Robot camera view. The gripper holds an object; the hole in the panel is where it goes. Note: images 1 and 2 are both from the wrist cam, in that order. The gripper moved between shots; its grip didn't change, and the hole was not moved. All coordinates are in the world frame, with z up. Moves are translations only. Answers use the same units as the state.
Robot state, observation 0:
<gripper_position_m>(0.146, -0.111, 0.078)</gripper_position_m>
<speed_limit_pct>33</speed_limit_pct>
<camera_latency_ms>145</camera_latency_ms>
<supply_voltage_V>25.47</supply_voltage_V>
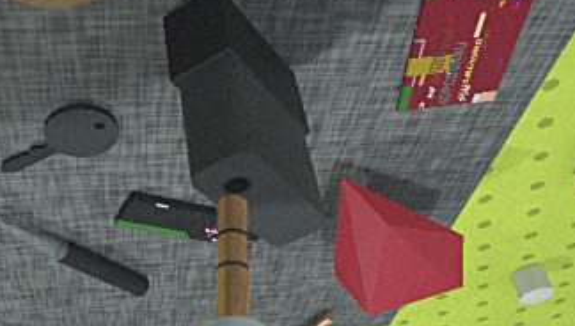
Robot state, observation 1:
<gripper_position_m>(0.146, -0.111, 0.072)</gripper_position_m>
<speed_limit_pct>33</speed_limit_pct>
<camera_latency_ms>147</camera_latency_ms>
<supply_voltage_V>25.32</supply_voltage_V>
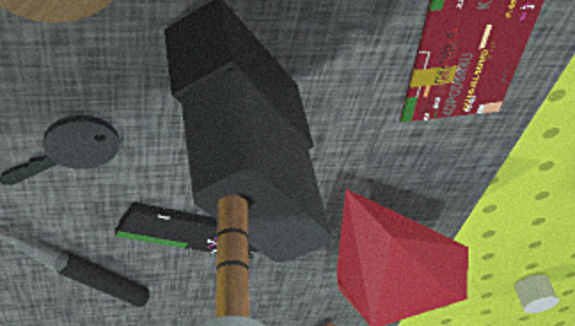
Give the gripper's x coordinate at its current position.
0.146
